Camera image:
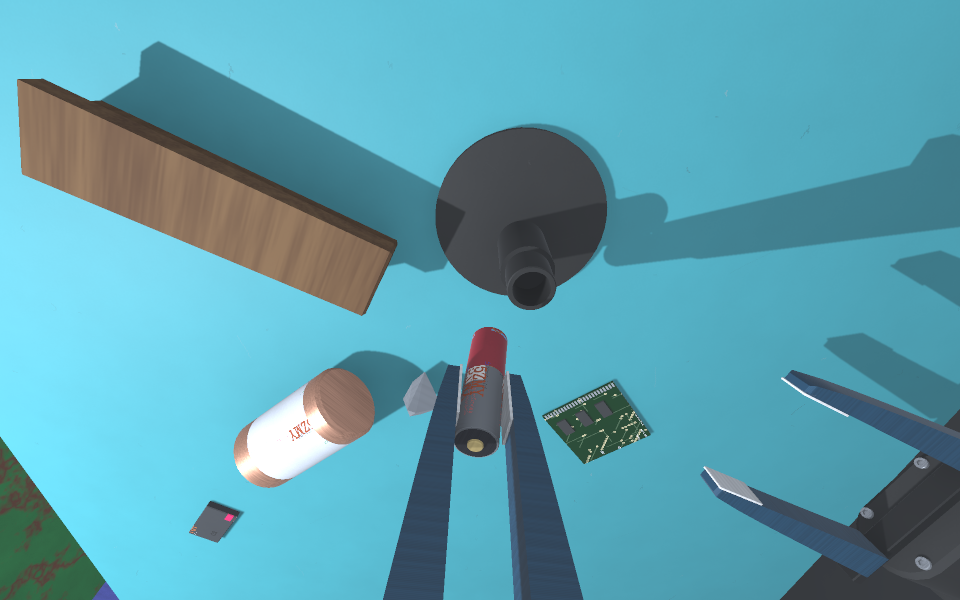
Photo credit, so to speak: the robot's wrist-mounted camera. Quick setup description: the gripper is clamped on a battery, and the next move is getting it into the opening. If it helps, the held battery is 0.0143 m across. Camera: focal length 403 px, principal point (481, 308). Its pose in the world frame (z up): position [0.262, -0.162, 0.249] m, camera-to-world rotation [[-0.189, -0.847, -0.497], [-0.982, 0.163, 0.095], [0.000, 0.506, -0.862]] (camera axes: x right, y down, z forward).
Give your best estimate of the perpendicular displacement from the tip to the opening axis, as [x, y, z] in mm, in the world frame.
[16.3, -19.8, 0.0]
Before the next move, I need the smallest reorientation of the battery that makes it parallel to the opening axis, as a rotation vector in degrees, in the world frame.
[7, 2, 0]
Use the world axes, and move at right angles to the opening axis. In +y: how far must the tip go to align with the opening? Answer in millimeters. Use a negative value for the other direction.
-19.8
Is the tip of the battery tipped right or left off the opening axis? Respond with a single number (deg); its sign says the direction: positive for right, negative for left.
6
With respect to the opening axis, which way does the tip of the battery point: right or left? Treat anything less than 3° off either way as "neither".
Right
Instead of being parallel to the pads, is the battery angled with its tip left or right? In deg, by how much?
Right, 5°
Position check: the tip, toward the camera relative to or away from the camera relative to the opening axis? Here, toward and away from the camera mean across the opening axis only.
Away
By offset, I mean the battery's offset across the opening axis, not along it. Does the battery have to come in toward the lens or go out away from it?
in
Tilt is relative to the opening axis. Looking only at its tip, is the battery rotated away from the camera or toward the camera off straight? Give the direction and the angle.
Toward the camera, 3°
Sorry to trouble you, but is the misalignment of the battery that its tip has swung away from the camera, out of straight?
No
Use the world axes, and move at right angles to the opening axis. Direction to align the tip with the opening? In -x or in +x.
+x
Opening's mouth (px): (531, 289)
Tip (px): (489, 340)
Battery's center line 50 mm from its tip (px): (475, 443)
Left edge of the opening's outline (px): (512, 291)
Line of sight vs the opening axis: 29°
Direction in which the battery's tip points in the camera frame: [0.10, -0.56, 0.82]
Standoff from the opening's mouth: 6.6 mm
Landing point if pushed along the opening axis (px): (489, 331)
